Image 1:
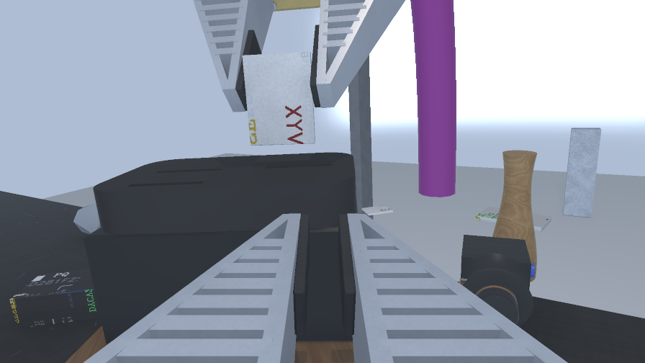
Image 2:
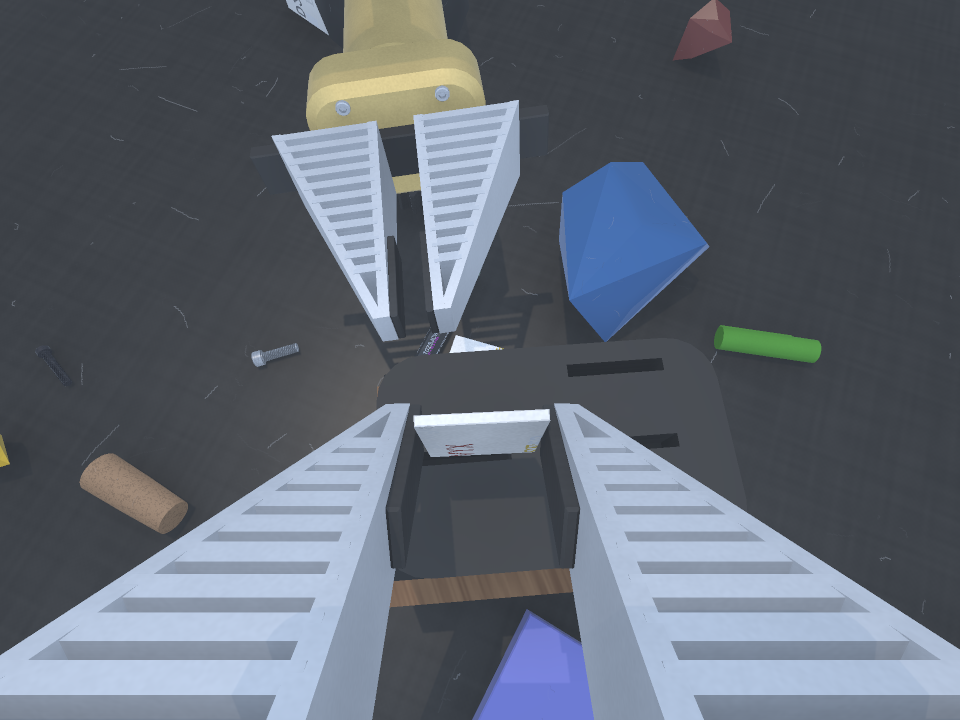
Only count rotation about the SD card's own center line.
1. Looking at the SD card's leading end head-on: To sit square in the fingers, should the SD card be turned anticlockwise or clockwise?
Anticlockwise
